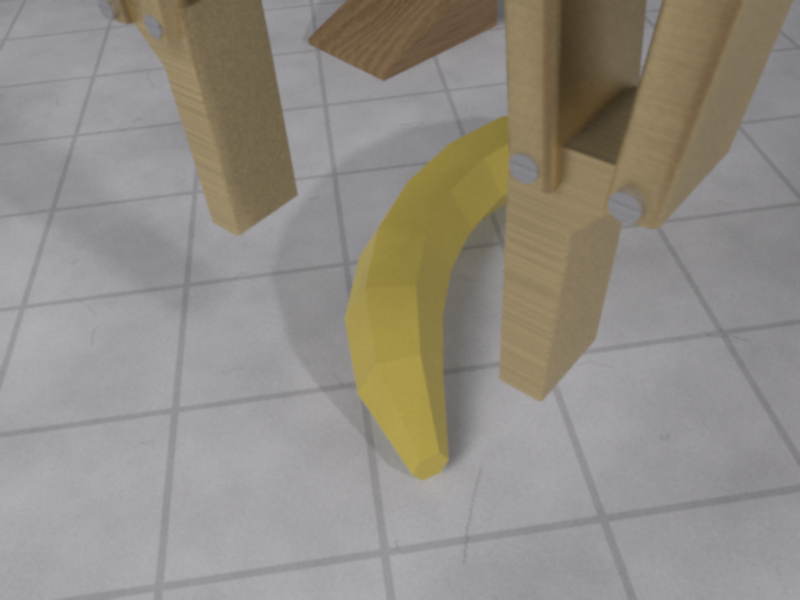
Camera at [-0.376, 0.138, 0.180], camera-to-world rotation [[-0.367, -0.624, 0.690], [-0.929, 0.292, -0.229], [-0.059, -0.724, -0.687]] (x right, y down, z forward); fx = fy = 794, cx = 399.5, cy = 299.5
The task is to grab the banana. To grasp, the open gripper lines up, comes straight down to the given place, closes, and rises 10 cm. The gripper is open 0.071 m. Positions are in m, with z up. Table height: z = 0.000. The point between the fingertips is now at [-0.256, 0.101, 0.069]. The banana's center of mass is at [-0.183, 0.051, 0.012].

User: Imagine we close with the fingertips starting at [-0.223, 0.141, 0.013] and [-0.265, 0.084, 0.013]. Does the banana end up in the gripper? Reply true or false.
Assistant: false
